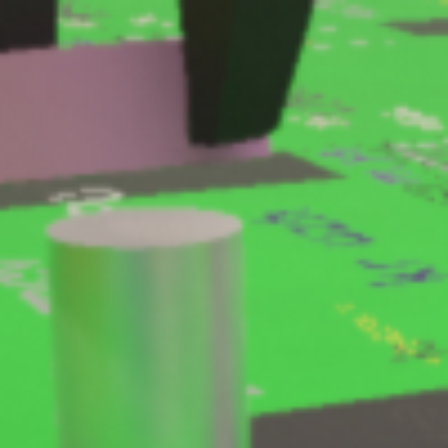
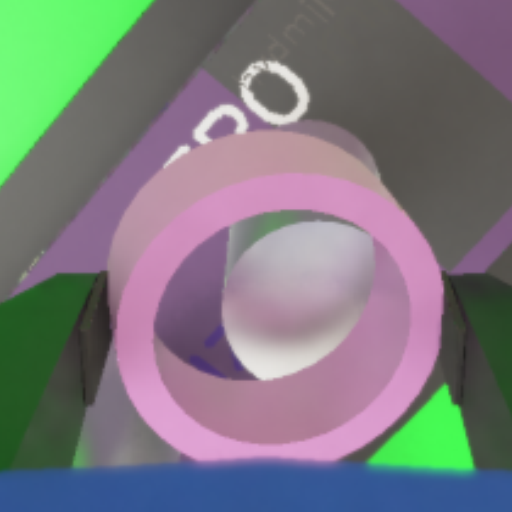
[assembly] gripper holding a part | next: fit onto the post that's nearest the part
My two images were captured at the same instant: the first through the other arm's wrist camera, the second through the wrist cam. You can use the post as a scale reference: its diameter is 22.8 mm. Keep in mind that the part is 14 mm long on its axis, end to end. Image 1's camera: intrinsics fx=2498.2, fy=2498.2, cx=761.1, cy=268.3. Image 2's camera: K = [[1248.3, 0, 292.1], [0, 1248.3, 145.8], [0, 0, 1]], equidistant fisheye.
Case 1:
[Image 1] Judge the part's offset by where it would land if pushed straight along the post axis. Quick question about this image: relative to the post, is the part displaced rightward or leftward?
It's displaced leftward.

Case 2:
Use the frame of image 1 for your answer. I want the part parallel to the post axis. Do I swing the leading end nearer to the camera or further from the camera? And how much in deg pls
Further, 11°

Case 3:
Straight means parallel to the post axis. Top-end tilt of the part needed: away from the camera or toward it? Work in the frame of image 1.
The top end needs tilting 11° toward the camera.

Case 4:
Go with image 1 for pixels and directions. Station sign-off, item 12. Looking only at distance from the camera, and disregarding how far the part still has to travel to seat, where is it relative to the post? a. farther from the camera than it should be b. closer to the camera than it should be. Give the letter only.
b

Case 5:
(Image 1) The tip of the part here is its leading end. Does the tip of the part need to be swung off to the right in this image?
No.

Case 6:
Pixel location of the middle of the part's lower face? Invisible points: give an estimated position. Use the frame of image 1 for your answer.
[121, 173]

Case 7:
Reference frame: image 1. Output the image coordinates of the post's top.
[144, 226]

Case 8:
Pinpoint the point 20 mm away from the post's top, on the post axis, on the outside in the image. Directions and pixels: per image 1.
[138, 60]

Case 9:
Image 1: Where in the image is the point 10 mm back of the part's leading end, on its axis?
[111, 85]

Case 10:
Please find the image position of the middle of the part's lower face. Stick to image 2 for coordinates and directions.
[259, 275]

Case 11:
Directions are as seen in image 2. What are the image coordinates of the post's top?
[317, 310]

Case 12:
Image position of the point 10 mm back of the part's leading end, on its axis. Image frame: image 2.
[276, 314]

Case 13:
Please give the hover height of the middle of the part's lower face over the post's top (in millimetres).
8.5 mm

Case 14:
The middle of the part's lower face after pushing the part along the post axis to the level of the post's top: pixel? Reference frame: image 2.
[260, 249]

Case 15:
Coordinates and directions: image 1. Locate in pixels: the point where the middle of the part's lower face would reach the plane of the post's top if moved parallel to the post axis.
[124, 245]

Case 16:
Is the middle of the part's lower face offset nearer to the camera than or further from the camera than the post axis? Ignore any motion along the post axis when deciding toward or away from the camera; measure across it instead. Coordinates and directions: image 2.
Nearer

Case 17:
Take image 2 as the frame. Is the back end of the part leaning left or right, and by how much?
Right, 11°

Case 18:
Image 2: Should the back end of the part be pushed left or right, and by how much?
Left, 11°
